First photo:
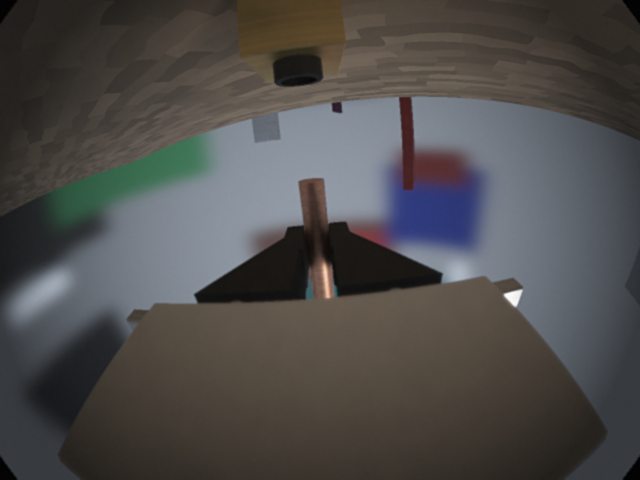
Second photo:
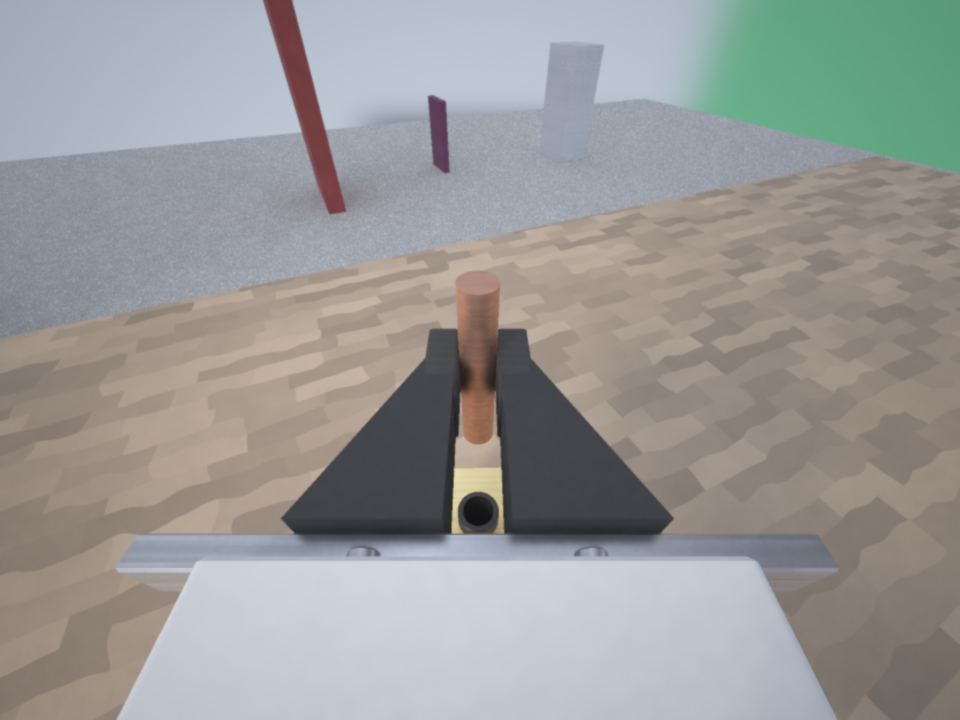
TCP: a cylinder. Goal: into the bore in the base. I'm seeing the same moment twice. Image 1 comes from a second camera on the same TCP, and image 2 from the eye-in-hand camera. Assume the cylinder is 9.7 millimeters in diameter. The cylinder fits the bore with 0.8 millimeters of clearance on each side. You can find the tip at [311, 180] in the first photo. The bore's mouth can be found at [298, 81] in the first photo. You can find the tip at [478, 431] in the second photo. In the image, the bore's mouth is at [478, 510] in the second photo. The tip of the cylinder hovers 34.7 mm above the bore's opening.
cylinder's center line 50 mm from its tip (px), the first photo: [323, 291]
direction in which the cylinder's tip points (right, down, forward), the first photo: [-0.10, -0.91, -0.40]
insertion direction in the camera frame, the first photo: [-0.10, -0.91, -0.40]
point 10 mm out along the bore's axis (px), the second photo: [478, 498]
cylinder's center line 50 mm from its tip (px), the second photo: [477, 301]
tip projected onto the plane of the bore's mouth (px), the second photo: [478, 483]
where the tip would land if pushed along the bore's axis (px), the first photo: [301, 88]
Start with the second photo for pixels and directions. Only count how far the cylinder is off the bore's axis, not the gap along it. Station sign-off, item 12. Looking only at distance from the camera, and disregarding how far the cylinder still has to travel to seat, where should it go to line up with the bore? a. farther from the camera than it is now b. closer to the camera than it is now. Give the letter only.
b
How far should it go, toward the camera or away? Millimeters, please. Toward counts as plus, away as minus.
+10.7 mm
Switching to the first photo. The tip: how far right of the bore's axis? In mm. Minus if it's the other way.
0.5
